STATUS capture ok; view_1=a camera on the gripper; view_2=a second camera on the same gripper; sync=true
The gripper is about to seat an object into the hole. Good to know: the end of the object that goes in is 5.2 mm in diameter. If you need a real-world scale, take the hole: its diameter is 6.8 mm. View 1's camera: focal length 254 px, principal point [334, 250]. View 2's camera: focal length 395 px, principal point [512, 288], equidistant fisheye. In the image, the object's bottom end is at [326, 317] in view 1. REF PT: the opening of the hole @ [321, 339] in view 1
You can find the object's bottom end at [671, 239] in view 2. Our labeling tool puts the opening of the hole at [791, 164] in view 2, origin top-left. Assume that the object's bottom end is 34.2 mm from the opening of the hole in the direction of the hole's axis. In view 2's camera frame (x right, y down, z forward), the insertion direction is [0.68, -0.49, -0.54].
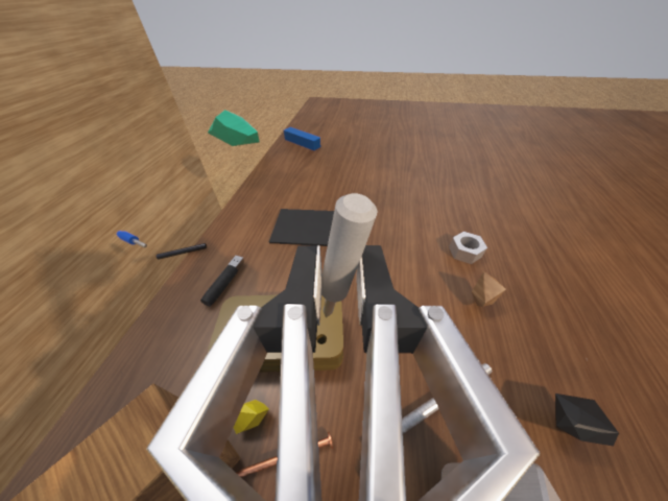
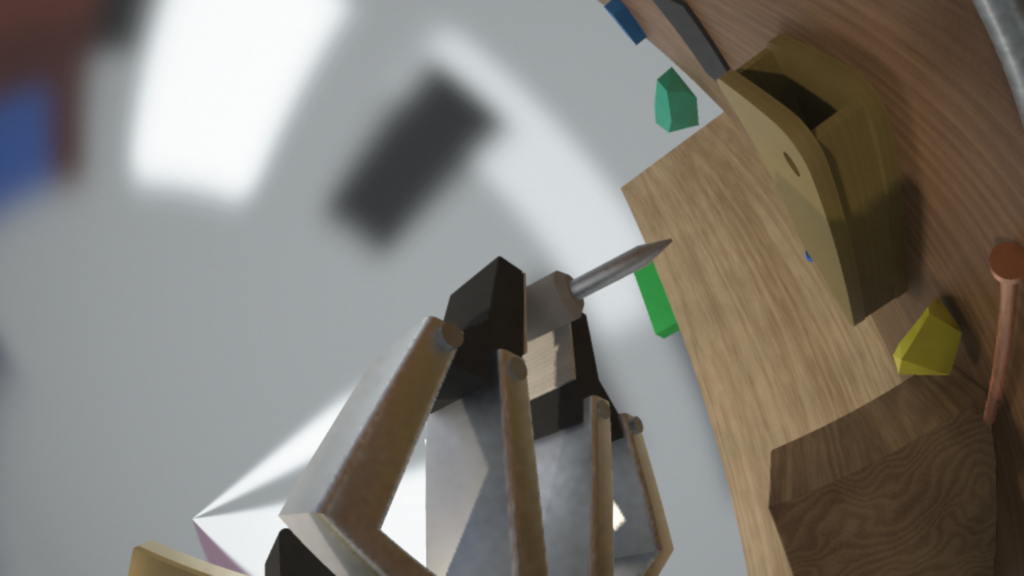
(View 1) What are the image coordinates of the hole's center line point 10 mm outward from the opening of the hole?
[320, 332]
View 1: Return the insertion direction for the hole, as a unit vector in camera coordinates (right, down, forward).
[0.02, 0.68, 0.73]
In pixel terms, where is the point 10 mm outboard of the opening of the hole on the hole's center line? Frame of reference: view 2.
[758, 187]
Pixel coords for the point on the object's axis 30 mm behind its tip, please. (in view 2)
[563, 296]
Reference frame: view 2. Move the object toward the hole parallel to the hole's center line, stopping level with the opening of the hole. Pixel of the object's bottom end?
[792, 157]
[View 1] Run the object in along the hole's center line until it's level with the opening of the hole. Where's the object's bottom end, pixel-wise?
[328, 343]
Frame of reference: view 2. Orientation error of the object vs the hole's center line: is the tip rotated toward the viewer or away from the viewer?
away
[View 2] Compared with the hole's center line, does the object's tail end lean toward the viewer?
yes
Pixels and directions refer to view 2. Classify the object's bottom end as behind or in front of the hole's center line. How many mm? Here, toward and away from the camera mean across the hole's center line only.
in front, 5.1 mm
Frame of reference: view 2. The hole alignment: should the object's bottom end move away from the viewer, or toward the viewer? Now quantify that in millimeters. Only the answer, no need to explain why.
away, 5.1 mm
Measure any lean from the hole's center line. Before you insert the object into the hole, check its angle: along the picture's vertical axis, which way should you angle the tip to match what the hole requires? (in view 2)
Up
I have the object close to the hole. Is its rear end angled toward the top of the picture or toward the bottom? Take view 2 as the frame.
Top
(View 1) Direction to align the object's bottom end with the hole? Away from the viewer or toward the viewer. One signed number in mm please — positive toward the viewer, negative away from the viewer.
-3.5
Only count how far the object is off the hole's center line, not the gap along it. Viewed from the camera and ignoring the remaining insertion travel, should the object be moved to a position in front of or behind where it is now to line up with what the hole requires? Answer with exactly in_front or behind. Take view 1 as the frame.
behind
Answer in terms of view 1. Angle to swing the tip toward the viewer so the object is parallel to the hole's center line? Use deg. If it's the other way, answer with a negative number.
4
